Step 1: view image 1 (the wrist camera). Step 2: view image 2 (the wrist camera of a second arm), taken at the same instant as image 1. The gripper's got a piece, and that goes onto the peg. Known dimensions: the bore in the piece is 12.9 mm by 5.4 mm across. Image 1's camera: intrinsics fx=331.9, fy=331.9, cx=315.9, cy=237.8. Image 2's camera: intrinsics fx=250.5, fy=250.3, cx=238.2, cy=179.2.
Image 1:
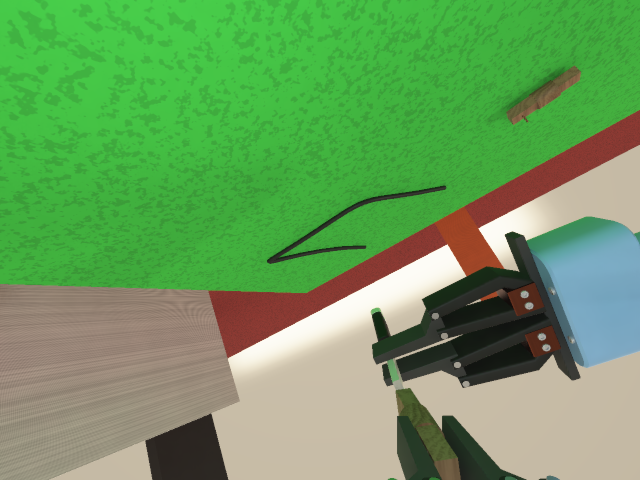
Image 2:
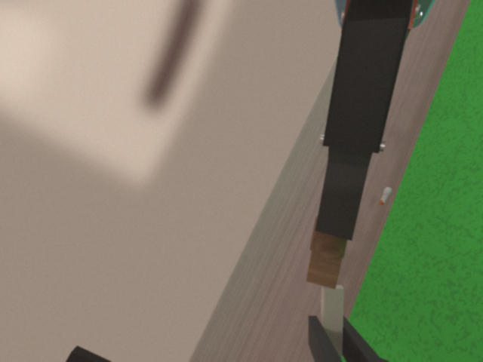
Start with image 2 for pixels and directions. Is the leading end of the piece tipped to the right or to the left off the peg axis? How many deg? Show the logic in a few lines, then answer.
Leading end at (320, 281)
20 mm back along its center line: (326, 251)
If it were straight, that would be at (321, 249)
The difference has a component of 5.5 px to the right
At about 1.76 px/mm, that's 5.5 / 1.76 = 3.1 mm
Its tail end leans asin(3.1 / 20) = 9° that way, so its leading end points to the left
Final answer: 9° left
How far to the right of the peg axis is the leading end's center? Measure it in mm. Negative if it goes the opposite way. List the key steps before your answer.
Leading end at (320, 281), peg at (332, 286)
Gap along the axis ≈ 3.2 mm
Pushed straight on, it lands at (320, 286)
Its miss has a component of 12.2 px to the left
Scale that way ≈ 1.74 px/mm
Offset = 12.2 / 1.74 = 7.0 mm
Final answer: -7.0
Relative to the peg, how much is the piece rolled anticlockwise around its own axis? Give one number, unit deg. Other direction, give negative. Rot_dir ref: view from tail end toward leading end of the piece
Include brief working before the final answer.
Across its leading end, its midline runs from (306, 277) to (335, 285)
Matched to the peg, that would run from (306, 279) to (334, 282)
So it's rolled about 18° clockwise
Final answer: -18
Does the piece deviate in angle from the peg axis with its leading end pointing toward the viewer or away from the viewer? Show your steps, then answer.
If it were straight, the piece would be seen about 66° from end-on
It's seen about 60° from end-on
Its tail end leans 66 - 60 = 6° toward the viewer, so its leading end points away from the viewer
Final answer: away
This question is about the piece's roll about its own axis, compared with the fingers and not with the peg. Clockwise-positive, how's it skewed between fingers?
-8°
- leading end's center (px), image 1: (404, 402)
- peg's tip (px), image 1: (399, 389)
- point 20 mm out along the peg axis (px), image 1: (406, 411)
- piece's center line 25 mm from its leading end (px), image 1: (417, 425)
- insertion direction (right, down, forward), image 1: [0.06, -0.17, 0.98]
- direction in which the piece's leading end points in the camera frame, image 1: [-0.02, 0.00, 1.00]
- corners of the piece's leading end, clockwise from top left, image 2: (306, 273), (334, 281), (335, 289), (306, 281)
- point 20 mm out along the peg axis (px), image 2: (333, 254)
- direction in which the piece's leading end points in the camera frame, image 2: [-0.11, 0.97, 0.21]
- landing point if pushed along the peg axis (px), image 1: (403, 399)
